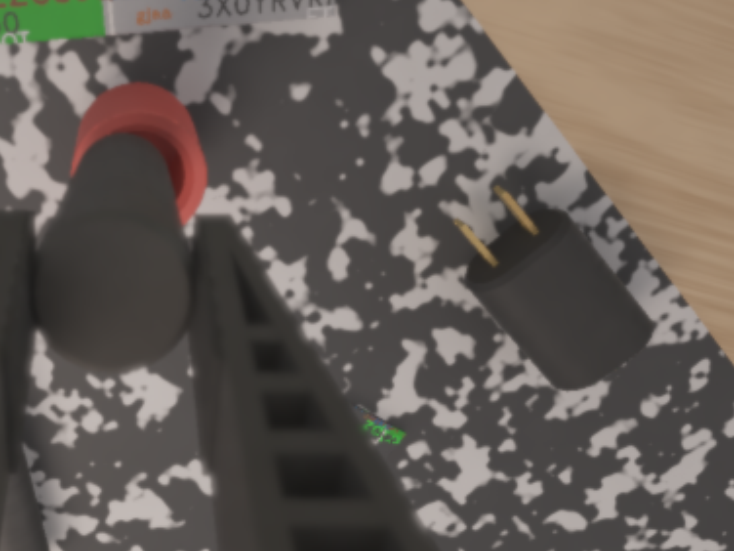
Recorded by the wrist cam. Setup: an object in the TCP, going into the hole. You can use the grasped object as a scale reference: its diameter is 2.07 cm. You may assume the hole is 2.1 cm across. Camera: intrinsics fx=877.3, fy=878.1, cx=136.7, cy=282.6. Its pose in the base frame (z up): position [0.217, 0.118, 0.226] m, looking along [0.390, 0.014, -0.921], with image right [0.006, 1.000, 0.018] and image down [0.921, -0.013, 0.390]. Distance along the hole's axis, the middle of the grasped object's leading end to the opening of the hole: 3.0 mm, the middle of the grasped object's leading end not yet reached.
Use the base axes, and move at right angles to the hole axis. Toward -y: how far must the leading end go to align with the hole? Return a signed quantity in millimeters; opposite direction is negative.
-3.8
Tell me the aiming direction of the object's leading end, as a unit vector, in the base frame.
[0.13, 0.01, -0.99]
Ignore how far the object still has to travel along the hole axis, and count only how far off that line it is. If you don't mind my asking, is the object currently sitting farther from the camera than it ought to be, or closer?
closer
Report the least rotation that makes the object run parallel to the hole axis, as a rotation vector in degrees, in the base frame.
[-1, 8, 0]
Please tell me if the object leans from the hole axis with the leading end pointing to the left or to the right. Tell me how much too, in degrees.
Right, 1°
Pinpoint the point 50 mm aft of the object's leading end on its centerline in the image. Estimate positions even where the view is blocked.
(118, 224)
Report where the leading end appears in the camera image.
(122, 179)
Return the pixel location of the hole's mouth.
(139, 178)
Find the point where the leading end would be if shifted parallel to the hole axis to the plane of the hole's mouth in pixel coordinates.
(122, 175)
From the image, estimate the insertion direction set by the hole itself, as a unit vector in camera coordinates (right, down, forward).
[-0.02, -0.39, 0.92]
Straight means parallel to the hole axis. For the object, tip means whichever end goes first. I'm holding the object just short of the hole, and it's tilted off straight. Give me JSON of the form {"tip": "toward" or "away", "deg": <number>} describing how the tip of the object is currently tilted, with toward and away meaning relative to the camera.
{"tip": "away", "deg": 8}
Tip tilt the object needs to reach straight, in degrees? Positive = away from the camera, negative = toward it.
-8°
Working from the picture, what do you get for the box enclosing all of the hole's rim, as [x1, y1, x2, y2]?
[92, 132, 185, 222]
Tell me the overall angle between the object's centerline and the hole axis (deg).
8°
